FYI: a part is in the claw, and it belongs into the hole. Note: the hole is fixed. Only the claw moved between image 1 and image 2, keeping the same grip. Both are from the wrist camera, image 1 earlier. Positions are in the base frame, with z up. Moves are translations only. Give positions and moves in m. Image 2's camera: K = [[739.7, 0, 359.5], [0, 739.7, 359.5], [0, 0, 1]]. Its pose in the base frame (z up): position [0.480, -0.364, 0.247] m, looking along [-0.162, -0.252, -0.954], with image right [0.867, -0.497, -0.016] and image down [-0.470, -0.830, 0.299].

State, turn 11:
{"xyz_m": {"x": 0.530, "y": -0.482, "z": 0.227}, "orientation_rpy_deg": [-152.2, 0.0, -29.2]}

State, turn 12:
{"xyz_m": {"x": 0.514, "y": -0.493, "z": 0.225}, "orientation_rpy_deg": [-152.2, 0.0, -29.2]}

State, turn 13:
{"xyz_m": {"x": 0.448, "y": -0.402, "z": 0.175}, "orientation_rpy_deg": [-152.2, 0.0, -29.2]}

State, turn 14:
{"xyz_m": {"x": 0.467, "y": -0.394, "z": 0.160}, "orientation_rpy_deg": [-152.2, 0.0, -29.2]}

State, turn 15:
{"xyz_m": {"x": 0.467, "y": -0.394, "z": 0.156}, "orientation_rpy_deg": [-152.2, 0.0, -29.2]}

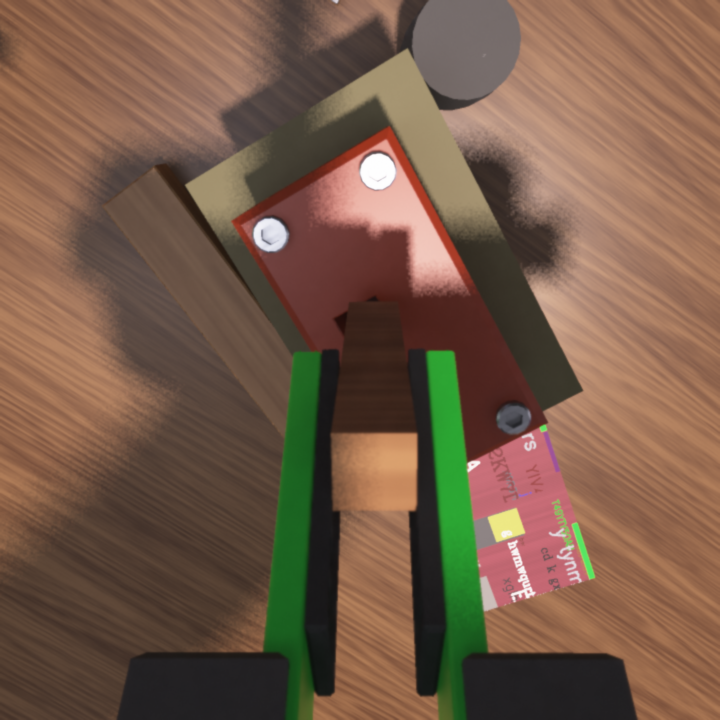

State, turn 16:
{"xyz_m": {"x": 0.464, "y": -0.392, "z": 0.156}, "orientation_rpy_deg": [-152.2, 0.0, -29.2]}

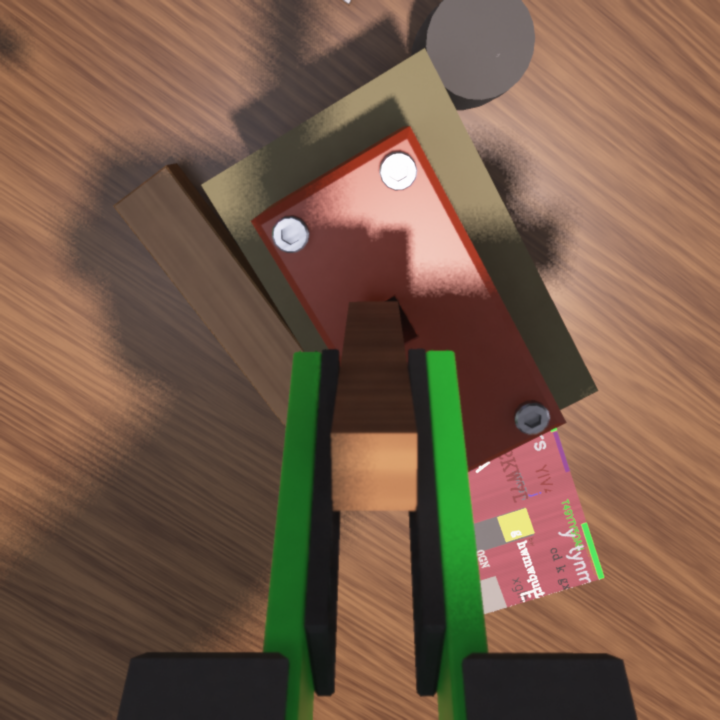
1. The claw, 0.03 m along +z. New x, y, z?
{"x": 0.464, "y": -0.392, "z": 0.186}
